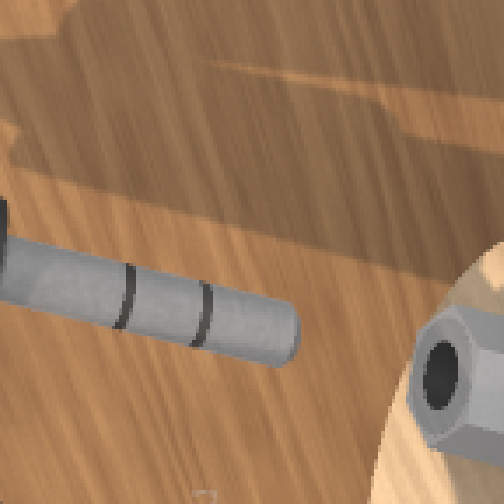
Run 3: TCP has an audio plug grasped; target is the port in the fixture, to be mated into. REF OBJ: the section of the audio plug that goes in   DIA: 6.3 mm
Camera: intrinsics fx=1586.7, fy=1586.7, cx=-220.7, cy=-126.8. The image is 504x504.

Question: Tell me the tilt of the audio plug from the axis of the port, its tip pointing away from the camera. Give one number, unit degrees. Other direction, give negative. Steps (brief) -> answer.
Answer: Tip at (292, 336)
20 mm back along its center line: (91, 288)
If it were straight, that would be at (94, 286)
The difference has a component of 3.5 px away from the camera
At about 3.0 px/mm, that's 3.5 / 3.0 = 1.2 mm
Its tail end leans asin(1.2 / 20) = 3° that way, so its tip points towards the camera
Answer: -3
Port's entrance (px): (441, 375)
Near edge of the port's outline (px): (458, 379)
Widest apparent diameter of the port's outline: 70 px
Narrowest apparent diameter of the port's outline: 35 px
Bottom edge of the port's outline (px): (435, 409)
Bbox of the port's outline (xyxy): [423, 340, 459, 410]
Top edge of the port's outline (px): (446, 340)
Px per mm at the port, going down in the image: 10.5
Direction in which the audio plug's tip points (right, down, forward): [0.97, 0.23, -0.02]
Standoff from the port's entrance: 15.1 mm
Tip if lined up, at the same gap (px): (293, 337)
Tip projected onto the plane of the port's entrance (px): (441, 374)
